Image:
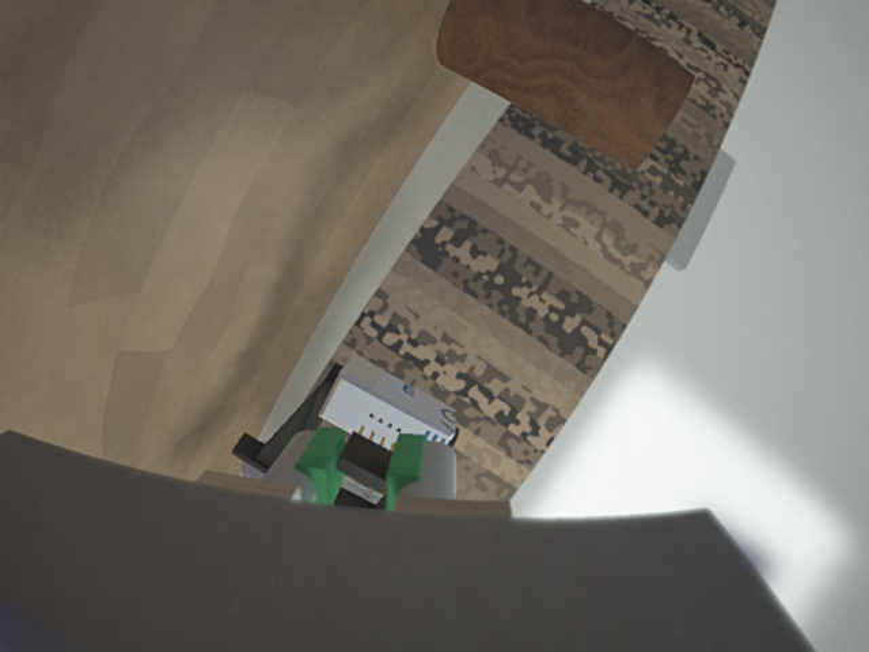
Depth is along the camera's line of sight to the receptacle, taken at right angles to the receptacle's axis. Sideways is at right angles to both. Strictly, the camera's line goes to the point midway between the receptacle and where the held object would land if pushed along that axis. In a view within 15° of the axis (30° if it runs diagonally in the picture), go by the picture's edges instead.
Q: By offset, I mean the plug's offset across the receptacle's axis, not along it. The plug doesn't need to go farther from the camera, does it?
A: Yes, it does.
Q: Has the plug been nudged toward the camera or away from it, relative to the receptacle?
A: Toward it
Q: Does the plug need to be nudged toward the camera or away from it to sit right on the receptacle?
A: Away from it
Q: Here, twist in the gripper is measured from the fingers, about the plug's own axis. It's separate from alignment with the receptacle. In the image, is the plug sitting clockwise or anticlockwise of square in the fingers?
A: clockwise
